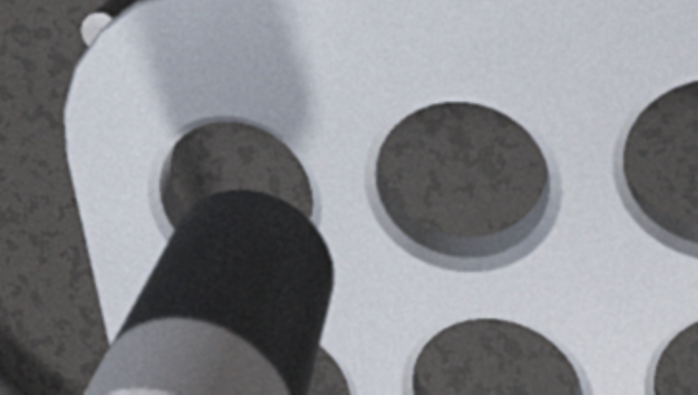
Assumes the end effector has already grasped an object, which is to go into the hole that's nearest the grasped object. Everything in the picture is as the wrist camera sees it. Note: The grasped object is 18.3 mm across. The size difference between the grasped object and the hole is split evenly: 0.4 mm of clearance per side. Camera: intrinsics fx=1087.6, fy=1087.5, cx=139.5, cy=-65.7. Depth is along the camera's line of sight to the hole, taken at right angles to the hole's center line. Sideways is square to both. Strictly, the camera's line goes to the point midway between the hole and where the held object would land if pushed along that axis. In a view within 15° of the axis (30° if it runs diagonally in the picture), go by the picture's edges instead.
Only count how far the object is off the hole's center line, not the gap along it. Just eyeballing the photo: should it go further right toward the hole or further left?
It should go further left.

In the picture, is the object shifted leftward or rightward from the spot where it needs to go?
It's shifted rightward.

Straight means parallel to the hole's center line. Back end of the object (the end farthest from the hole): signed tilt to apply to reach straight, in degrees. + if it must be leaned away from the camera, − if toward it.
-2°

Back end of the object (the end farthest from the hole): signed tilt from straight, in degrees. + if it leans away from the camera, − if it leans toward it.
2°

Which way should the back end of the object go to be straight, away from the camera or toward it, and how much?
Toward the camera, 2 degrees.
